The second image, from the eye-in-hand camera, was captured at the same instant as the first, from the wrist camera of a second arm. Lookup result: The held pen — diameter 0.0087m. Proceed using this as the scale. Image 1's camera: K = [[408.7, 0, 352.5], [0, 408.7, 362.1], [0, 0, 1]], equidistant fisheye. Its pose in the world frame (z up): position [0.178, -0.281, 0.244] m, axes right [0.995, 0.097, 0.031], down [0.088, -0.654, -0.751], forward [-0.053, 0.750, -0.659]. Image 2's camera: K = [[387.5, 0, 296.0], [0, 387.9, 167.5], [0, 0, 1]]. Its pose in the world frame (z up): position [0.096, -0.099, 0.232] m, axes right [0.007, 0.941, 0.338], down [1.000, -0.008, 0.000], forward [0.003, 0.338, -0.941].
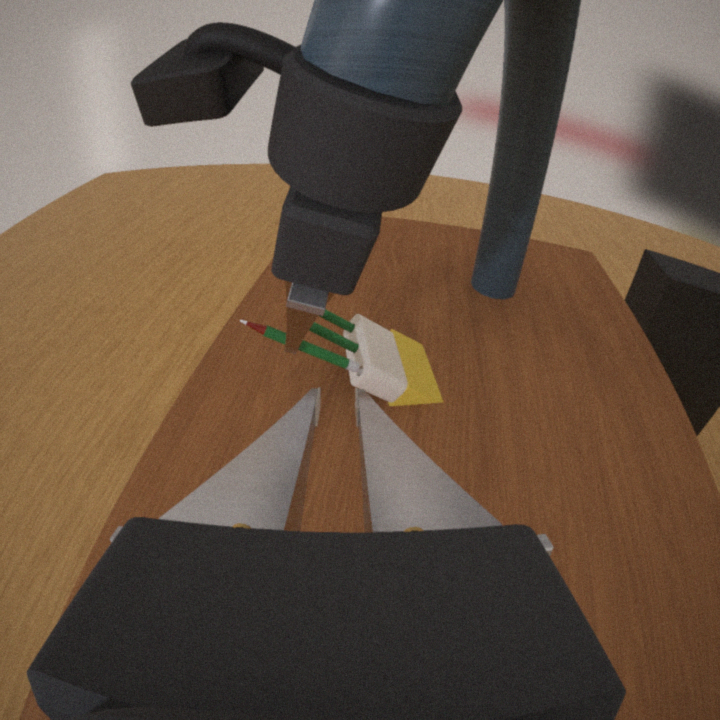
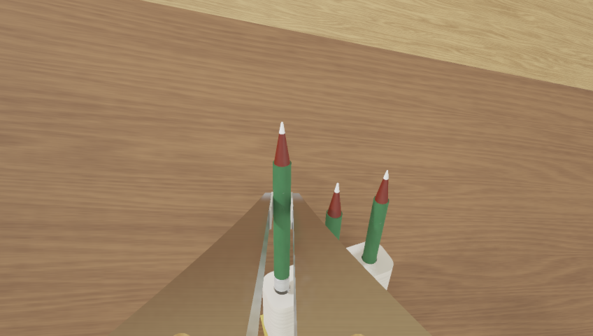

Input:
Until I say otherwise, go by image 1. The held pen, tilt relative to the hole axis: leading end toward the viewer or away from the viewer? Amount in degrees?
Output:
toward, 4 degrees
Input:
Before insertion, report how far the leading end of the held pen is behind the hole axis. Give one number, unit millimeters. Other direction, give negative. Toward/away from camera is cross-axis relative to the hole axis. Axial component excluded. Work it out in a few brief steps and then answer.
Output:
Image 1: leading end at [357, 368], hole at [359, 371]
Image 2: leading end at [281, 286], hole at [282, 287]
Let g be the gap along the axis, d the offset away from image 1's camera, and s the offset downward in image 1
s ≈ -1.4 mm
In image 1 it looks 2.8 mm out along the axis: 0.88 g + 0.48 d = 2.8
In image 2 it looks -0.3 mm across the axis (right is positive): 0.57 d - 0.82 s = -0.3
Solving: g = 4.6 mm, d = -2.5 mm
Final answer: -2.5
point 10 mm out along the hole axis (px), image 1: [350, 366]
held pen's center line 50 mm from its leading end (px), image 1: [302, 345]
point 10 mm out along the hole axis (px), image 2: [282, 276]
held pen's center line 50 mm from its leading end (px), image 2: [281, 218]
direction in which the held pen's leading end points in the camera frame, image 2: [-0.02, 0.86, 0.52]
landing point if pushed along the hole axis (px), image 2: [281, 291]
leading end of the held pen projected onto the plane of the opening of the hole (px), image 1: [361, 370]
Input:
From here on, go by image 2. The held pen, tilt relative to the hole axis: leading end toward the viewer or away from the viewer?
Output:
toward
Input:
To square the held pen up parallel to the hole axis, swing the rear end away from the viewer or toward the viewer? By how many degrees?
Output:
toward, 5 degrees
